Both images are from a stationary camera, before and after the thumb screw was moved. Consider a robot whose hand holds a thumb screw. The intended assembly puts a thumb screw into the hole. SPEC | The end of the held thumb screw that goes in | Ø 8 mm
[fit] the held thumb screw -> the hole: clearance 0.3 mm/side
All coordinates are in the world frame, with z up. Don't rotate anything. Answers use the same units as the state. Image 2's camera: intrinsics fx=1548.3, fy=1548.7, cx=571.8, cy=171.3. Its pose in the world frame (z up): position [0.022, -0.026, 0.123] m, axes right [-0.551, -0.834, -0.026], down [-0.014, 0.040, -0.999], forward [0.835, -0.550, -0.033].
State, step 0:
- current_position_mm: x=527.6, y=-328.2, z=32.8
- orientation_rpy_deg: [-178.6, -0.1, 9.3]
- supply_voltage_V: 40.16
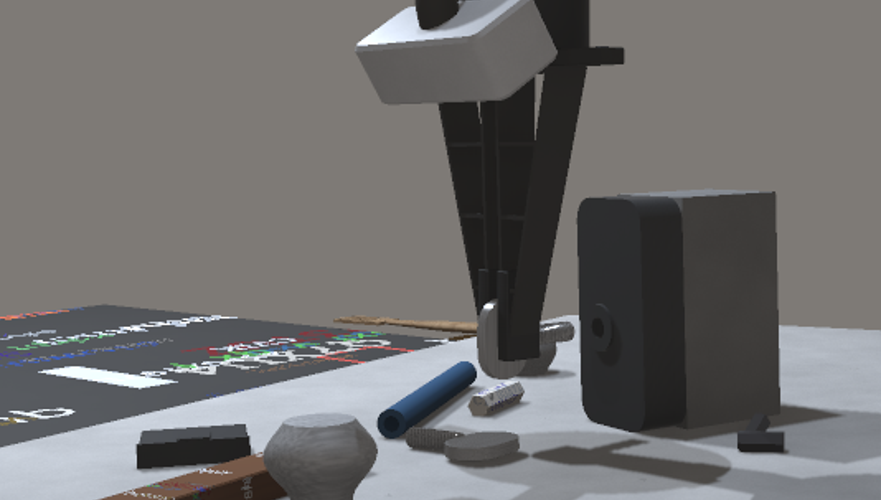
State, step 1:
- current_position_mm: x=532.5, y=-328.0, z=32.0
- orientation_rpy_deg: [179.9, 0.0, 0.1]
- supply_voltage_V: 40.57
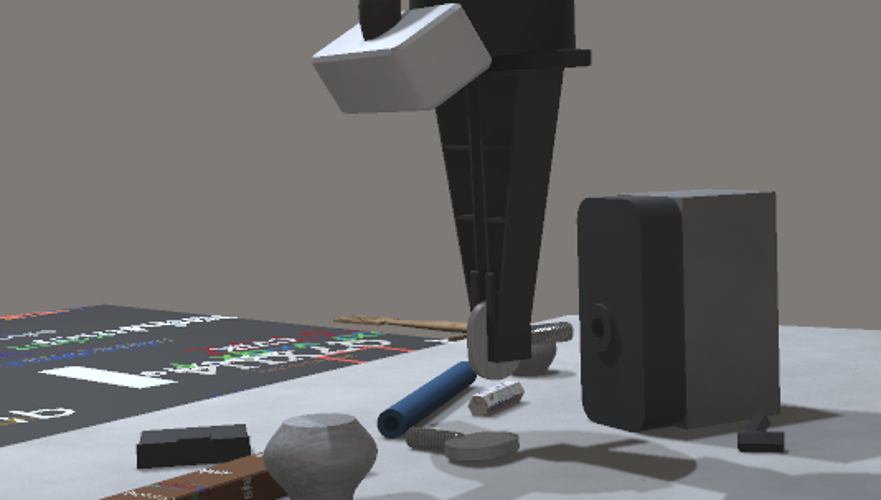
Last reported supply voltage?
40.57 V

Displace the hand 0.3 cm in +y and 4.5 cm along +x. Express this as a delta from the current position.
x=45.0, y=3.0, z=0.0
